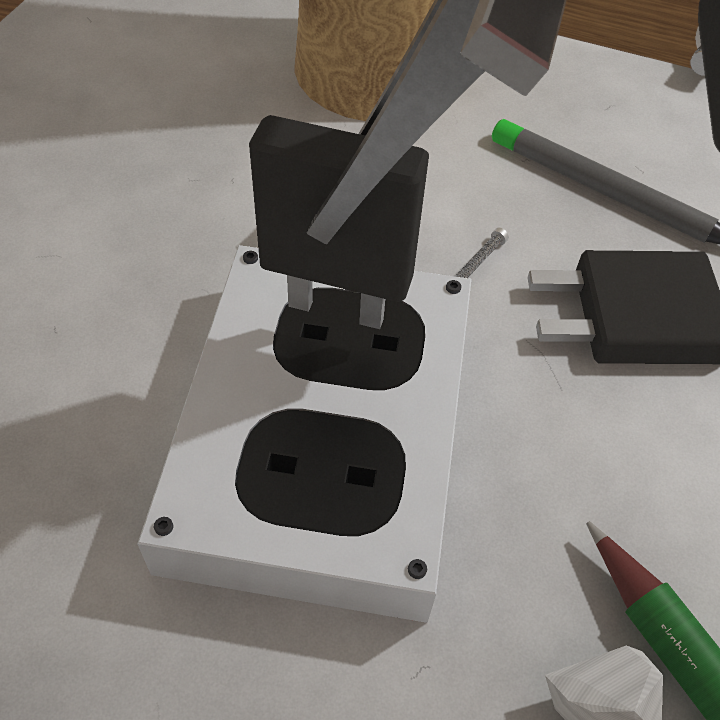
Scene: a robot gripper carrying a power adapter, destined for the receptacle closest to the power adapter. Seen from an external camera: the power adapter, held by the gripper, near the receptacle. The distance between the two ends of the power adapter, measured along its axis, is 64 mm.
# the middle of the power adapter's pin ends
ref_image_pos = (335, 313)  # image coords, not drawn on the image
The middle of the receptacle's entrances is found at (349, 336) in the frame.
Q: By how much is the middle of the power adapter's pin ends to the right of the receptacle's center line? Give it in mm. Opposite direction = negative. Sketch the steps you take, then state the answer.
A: Leading end at (335, 313), receptacle at (349, 336)
Gap along the axis ≈ 10.2 mm
Pushed straight in, it lands at (335, 334)
Its miss has a component of 14.4 px to the left
Scale that way ≈ 3.25 px/mm
Offset = 14.4 / 3.25 = 4.4 mm
=> -4.4
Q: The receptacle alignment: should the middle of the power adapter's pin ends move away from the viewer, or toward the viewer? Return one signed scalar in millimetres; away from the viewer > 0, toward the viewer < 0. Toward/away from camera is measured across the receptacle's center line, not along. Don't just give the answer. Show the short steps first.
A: Leading end at (335, 313), receptacle at (349, 336)
Gap along the axis ≈ 10.2 mm
Pushed straight in, it lands at (335, 334)
Its miss has a component of 1.5 px away from the viewer
Scale that way ≈ 2.59 px/mm
Offset = 1.5 / 2.59 = 0.6 mm
=> -0.6
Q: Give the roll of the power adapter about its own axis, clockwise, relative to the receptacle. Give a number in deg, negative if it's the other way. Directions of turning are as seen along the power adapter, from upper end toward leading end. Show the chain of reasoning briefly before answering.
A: Across its leading end, its midline runs from (290, 302) to (381, 325)
Matched to the receptacle, that would run from (289, 307) to (382, 321)
So it's rolled about 7° clockwise
=> 7
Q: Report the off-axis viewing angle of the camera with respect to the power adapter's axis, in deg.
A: 39
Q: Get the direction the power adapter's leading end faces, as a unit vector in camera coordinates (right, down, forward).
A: [-0.04, 0.58, 0.81]
